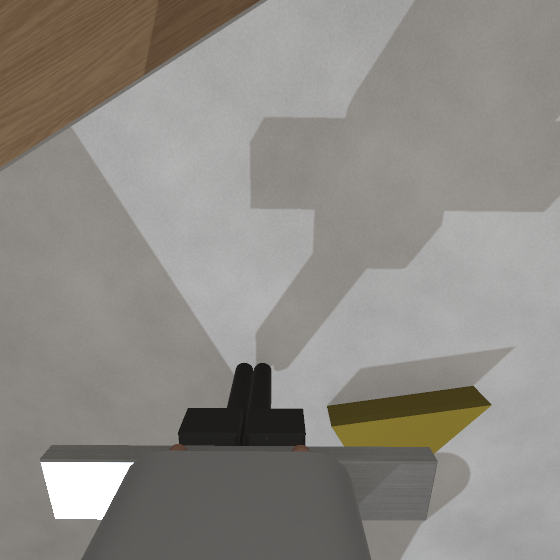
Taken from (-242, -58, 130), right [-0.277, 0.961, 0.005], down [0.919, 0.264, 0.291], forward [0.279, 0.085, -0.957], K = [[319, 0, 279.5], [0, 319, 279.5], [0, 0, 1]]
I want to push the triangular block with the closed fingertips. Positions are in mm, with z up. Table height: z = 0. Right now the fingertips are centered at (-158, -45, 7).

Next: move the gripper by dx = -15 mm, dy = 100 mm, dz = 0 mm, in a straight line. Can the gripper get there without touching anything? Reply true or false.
false
